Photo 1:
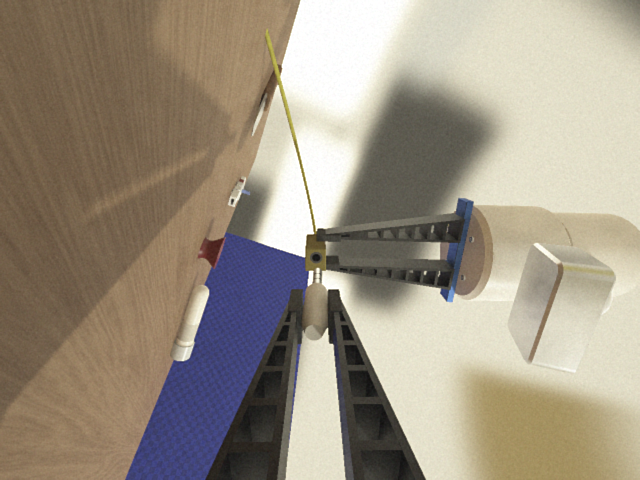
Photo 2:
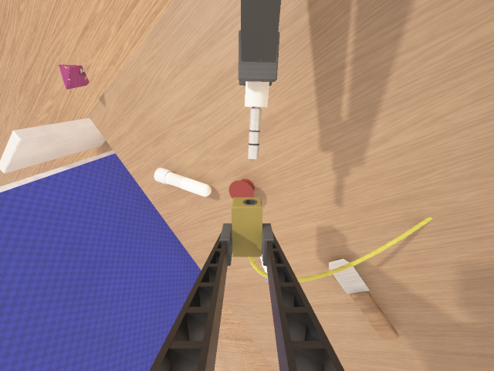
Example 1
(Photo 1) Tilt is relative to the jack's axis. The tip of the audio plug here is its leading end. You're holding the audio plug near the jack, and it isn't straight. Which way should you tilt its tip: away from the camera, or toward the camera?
toward
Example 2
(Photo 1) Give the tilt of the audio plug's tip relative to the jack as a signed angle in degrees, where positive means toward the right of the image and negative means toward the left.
+2°
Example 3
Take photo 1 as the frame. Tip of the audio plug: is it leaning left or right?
Right.
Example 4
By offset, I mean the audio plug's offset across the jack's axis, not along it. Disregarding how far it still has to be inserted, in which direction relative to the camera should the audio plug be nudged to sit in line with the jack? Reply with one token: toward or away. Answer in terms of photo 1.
away
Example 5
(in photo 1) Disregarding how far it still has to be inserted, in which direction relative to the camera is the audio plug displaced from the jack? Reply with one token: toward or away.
toward
